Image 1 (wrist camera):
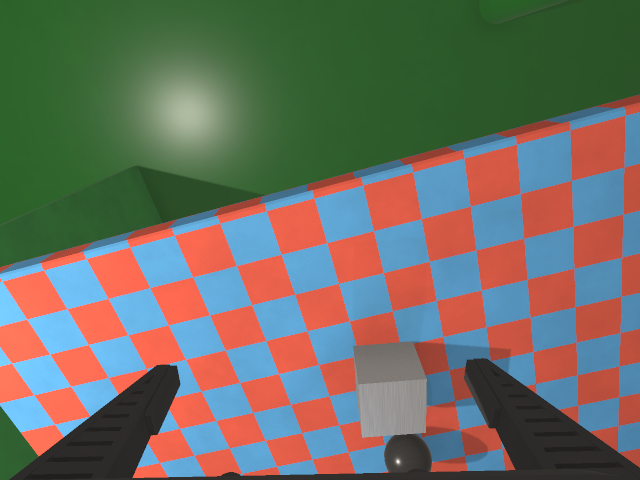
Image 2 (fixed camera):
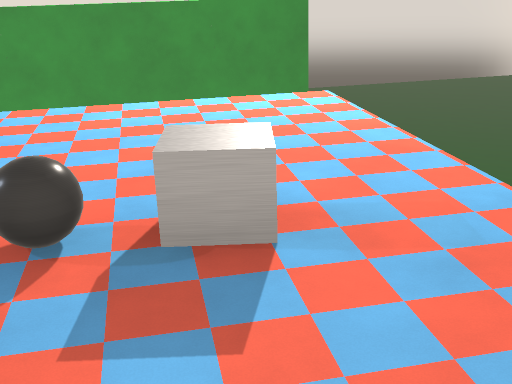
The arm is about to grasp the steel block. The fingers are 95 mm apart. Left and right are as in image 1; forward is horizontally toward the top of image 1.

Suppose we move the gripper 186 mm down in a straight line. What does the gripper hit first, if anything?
Nothing
